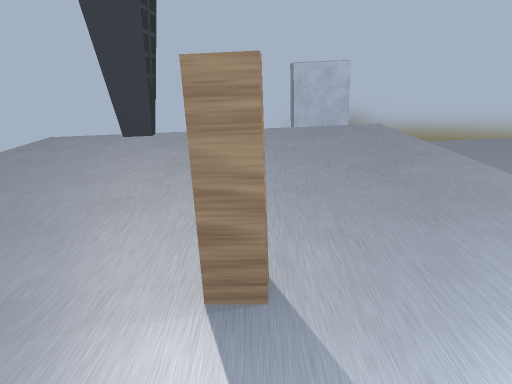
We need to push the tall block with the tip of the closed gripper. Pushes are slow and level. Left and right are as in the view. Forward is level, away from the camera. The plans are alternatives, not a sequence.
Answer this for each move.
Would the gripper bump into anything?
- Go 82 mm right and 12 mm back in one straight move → Yes.
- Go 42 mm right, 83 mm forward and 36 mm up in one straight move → Yes.
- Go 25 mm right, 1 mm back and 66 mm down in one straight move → Yes.
